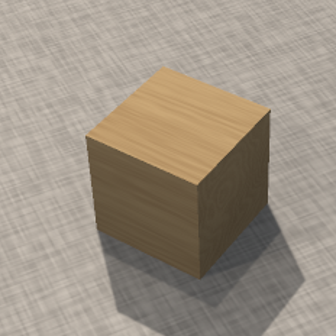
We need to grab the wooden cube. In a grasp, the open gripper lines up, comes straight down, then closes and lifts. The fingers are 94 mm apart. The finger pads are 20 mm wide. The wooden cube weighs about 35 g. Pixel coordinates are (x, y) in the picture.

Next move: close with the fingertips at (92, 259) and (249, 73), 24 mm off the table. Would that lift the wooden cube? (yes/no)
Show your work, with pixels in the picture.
Way in: clear.
The fingers overlap it by 15 mm from their tips.
Width at the pads: 39 mm
Once gripped, the pads press on it head-on.
Weight: about 35 g
Center of mass: (181, 170), 1 mm horizontally from the middle of where it's gripped
The pads can hold that.
Answer: yes
